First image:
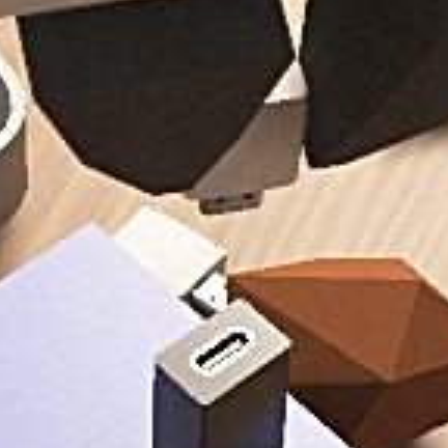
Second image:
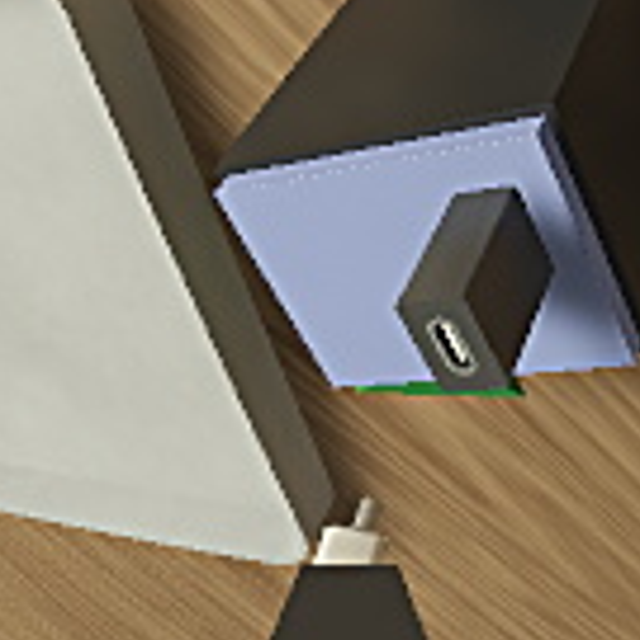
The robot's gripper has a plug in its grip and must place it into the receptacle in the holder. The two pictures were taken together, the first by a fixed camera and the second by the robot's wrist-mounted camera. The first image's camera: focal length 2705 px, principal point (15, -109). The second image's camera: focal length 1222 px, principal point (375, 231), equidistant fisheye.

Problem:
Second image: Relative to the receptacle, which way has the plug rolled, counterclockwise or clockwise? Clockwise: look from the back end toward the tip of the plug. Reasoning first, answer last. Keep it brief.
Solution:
Across its tip, its midline runs from (362, 514) to (382, 519)
Matched to the receptacle, that would run from (363, 518) to (381, 516)
So it's rolled about 28° clockwise
So: Clockwise
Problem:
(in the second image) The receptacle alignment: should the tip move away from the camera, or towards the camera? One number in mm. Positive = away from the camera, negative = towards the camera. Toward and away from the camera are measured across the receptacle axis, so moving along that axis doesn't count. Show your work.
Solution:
The second image: tip at (372, 517), receptacle at (452, 346)
The first image: tip at (230, 205), receptacle at (222, 350)
Let g be the gap along the axis, d the offset away from the second image's camera, and s the offset to the right in the second image
s ≈ 0.0 mm
In the second image it looks 22.0 mm out along the axis: 0.75 g + 0.66 d = 22.0
In the first image it looks 0.2 mm across the axis (right is positive): -1.0 d + 0.07 s = 0.2
Solving: g = 29.5 mm, d = -0.2 mm
So: 0.2
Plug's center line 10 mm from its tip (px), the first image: (236, 158)
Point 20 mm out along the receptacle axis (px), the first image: (226, 253)
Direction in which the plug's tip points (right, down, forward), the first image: [-0.02, 0.67, 0.74]
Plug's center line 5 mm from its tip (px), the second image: (361, 551)
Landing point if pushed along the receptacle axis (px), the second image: (452, 346)
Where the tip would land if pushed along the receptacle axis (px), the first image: (223, 351)
